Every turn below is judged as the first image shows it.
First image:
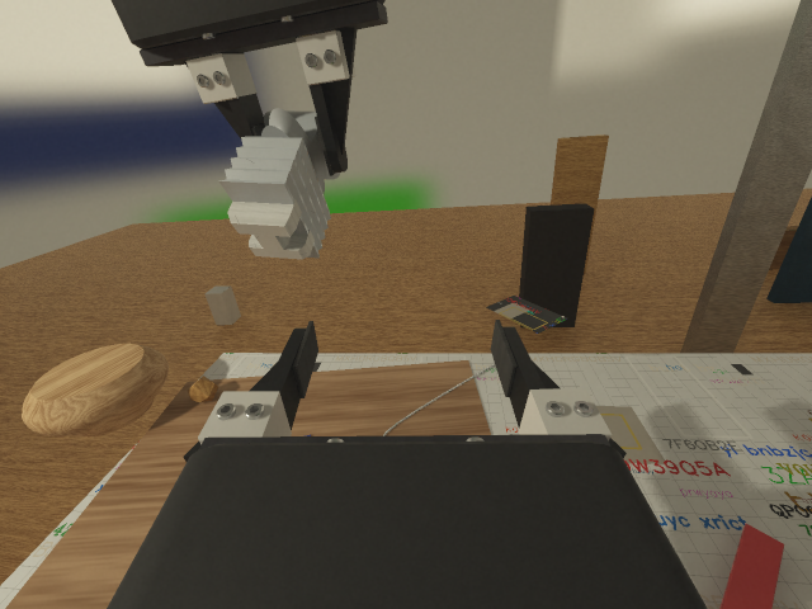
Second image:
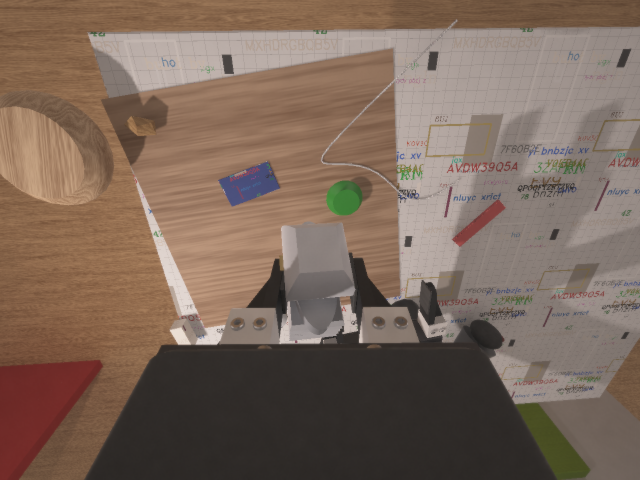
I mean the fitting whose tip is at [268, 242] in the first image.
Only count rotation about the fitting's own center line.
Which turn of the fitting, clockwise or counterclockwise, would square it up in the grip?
counterclockwise

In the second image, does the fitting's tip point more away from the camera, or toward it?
away
